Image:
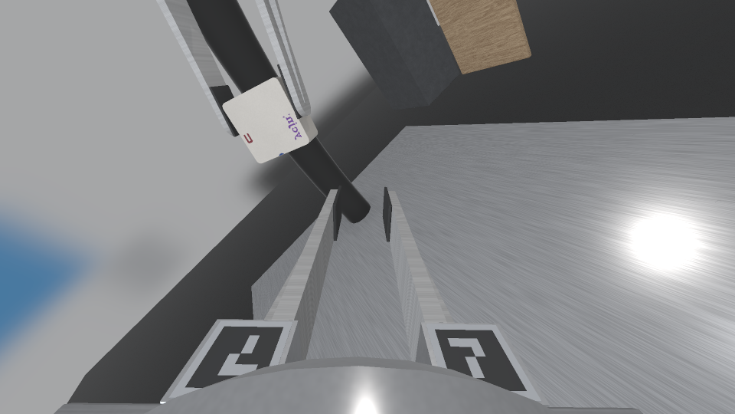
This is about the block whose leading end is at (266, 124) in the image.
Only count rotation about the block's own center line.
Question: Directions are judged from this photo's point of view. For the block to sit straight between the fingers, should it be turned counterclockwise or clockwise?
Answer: Clockwise
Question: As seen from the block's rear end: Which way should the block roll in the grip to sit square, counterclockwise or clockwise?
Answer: Counterclockwise
